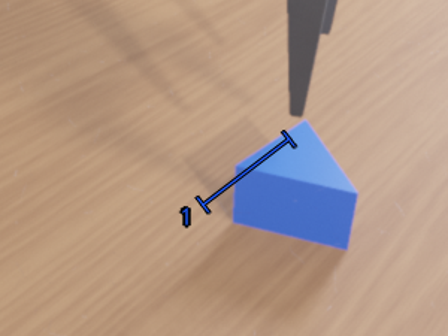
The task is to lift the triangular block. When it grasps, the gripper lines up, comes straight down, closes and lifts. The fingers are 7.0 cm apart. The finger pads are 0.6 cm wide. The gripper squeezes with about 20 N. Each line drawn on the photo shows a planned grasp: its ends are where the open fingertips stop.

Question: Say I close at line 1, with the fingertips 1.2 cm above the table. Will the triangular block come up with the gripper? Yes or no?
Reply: No
